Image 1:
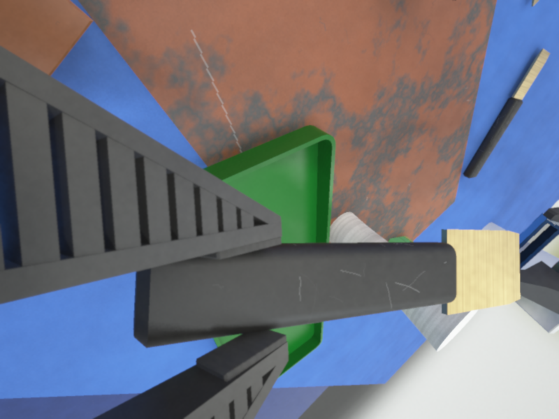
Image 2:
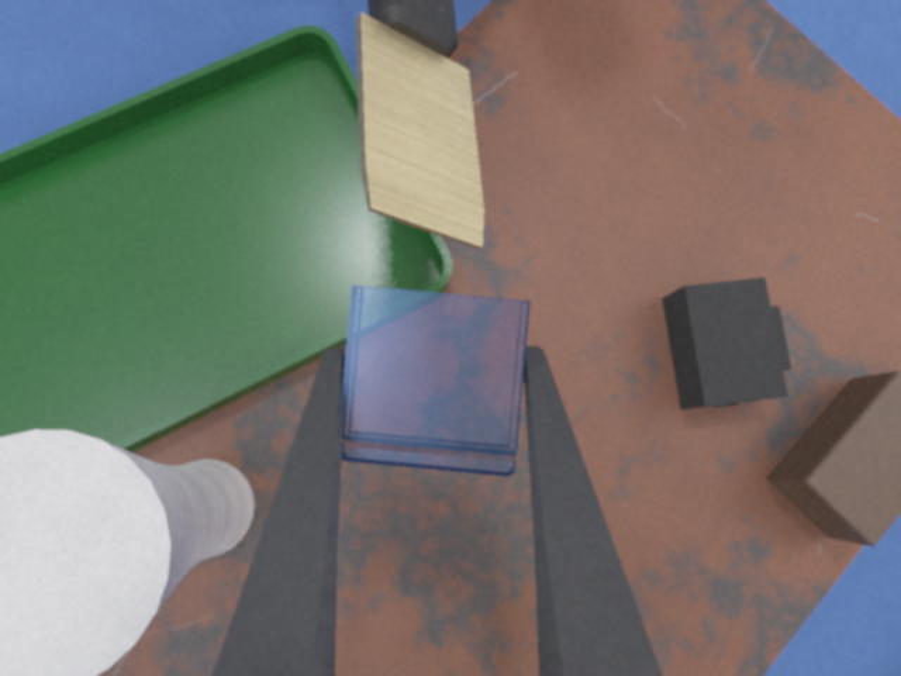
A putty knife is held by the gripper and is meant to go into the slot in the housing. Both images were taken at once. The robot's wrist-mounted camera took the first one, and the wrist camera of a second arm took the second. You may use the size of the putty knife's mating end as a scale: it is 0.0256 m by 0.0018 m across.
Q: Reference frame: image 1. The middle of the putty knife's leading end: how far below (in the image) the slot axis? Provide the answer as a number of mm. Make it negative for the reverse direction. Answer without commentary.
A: +2.9
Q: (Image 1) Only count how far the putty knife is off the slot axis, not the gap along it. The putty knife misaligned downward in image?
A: Yes
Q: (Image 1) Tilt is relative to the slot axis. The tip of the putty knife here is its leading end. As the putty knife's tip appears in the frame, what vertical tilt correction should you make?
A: Tip tilted up
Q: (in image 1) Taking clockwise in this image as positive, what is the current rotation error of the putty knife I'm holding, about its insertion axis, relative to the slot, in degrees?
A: -40.0°
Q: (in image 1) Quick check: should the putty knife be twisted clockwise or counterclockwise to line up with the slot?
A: clockwise
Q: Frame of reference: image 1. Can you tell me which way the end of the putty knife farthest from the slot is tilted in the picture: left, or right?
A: Left
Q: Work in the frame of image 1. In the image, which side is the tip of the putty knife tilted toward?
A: Right
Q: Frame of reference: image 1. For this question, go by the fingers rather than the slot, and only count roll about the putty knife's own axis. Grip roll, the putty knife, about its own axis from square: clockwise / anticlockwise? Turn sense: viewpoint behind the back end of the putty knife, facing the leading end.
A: anticlockwise
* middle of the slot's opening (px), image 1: (523, 253)
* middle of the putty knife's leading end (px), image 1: (518, 265)
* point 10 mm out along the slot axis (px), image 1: (523, 258)
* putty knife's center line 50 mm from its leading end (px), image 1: (425, 272)
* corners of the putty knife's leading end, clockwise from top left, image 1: (516, 233), (518, 233), (520, 298), (517, 298)
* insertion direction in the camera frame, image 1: [0.62, -0.07, 0.78]
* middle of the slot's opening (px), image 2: (441, 293)
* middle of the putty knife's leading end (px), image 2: (428, 229)
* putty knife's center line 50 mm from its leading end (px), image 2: (412, 14)
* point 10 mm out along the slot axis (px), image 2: (446, 235)
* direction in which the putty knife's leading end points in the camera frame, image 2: [0.08, 0.92, -0.39]
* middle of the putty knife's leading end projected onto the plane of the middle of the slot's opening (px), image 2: (422, 292)
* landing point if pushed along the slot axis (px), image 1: (518, 260)
